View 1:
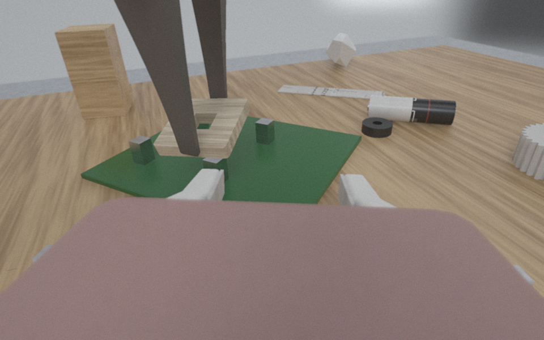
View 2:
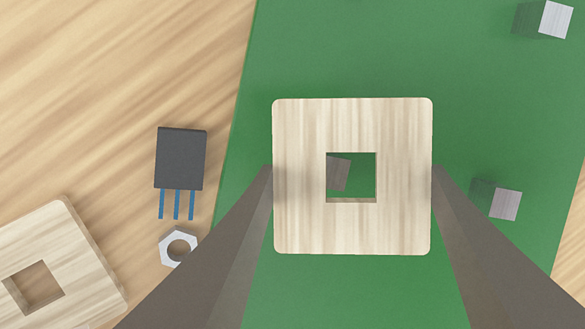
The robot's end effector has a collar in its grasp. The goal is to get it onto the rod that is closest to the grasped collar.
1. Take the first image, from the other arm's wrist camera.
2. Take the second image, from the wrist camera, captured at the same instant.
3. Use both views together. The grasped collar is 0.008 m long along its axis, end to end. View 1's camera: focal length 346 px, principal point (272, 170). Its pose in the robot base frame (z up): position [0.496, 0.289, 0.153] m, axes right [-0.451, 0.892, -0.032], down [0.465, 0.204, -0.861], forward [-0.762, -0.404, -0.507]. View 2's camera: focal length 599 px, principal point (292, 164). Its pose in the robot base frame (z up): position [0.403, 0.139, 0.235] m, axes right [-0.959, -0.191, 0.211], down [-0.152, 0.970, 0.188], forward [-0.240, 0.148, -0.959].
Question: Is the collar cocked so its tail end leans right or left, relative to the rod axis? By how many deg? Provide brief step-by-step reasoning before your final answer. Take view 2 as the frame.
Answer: Leading end at (350, 173)
10 mm back along its center line: (351, 178)
If it were straight, that would be at (361, 180)
The difference has a component of 10.0 px left
At about 3.4 px/mm, that's 10.0 / 3.4 = 2.9 mm
Its tail end leans asin(2.9 / 10) = 17° that way, so its leading end points right
=> 17° left
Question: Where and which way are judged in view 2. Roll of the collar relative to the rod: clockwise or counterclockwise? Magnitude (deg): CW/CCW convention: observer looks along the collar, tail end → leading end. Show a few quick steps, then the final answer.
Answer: Across its leading end, its midline runs from (276, 173) to (427, 173)
Matched to the rod, that would run from (277, 157) to (425, 190)
So it's rolled about 13° counterclockwise
=> 13° counterclockwise
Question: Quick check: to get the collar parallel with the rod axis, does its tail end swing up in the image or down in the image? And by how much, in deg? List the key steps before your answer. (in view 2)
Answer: Leading end at (350, 173)
10 mm back along its center line: (351, 178)
If it were straight, that would be at (361, 180)
The difference has a component of 2.3 px up in the image
At about 3.47 px/mm, that's 2.3 / 3.47 = 0.7 mm
Its tail end leans asin(0.7 / 10) = 4° that way, so its leading end points down in the image
=> 4° down
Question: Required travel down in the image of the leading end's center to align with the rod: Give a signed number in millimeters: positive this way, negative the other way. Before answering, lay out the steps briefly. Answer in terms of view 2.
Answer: Leading end at (350, 173), rod at (332, 173)
Gap along the axis ≈ 17.6 mm
Pushed straight on, it lands at (334, 162)
Its miss has a component of 10.5 px up in the image
Scale that way ≈ 3.01 px/mm
Offset = 10.5 / 3.01 = 3.5 mm
=> 3.5
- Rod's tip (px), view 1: (214, 157)
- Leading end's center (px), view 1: (206, 131)
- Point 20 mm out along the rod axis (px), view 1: (210, 128)
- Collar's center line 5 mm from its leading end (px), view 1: (203, 124)
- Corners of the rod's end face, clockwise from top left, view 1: (202, 159), (212, 152), (226, 155), (216, 163)
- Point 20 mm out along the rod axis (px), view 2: (351, 186)
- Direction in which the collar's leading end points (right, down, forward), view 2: [0.09, -0.13, 0.99]
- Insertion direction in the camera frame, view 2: [-0.21, -0.19, 0.96]
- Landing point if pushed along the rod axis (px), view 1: (209, 156)
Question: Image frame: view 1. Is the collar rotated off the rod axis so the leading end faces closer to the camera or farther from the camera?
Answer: Farther
